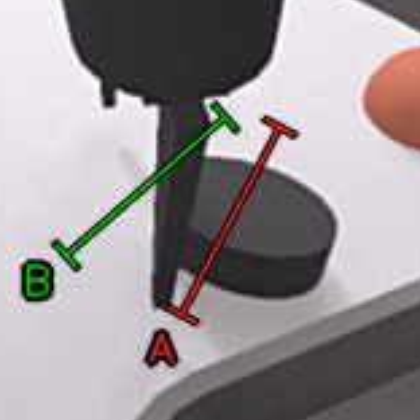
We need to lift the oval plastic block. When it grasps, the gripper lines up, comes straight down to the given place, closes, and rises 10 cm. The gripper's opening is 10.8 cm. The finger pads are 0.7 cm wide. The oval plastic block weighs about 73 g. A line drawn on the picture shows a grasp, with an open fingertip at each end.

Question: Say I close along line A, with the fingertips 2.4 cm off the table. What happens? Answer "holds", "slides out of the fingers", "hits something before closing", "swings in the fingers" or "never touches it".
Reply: holds
